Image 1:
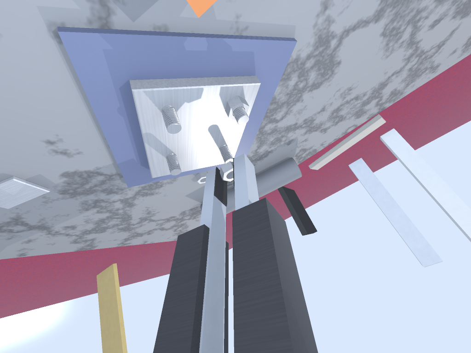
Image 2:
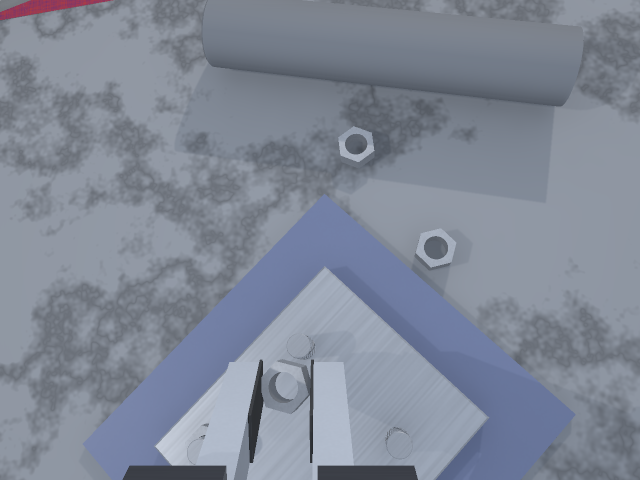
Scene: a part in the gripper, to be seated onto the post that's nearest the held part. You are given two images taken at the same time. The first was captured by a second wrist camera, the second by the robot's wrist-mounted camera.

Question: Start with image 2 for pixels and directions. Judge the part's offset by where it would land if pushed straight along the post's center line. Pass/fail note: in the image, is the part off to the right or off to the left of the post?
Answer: Off to the left

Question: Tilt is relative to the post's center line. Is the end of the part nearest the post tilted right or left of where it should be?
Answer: right

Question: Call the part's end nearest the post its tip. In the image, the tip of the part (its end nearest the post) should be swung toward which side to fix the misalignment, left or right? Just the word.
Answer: left

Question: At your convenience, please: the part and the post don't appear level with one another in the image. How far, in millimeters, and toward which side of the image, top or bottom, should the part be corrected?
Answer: Toward the top, 11.3 mm

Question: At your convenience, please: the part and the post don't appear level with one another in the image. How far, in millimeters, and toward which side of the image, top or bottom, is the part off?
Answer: Toward the bottom, 11.3 mm

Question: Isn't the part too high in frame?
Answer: No

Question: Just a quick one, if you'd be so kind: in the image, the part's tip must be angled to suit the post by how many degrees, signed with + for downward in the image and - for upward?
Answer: +6°

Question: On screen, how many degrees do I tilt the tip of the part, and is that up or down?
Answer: 6°, down

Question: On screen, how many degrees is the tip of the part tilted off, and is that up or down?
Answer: 6°, up
